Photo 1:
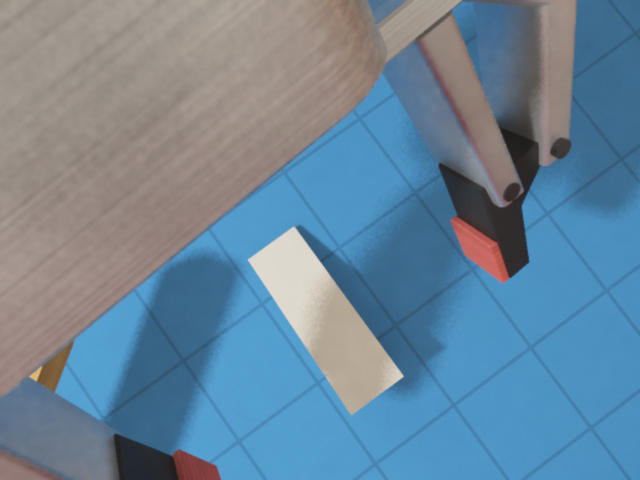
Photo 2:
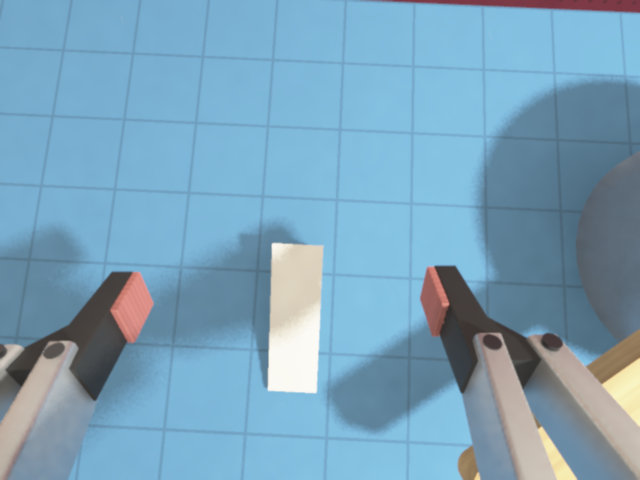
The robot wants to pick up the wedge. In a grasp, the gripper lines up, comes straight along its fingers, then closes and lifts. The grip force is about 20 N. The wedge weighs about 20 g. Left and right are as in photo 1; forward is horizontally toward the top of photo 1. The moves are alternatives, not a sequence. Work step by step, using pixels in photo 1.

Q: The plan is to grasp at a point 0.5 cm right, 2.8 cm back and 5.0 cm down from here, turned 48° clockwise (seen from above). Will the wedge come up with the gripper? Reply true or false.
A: Open fingertips: (239, 403) and (482, 439)
Their height above the table: 1.5 cm
Way in: clear.
The fingers overlap it by 1.8 cm from their tips.
They meet a corner or a slope.
That's too steep for friction to hold.
Answer: false

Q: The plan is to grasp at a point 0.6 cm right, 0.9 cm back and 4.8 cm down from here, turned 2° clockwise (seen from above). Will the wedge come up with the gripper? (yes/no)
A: Open fingertips: (264, 452) and (457, 298)
Their height above the table: 1.7 cm
Way in: clear.
The fingers overlap it by 0.9 cm from their tips.
Width at the pads: 2.4 cm
Once gripped, the pads press on it head-on.
Weight: about 20 g
Center of mass: (334, 331)
The pads can hold that.
Answer: yes
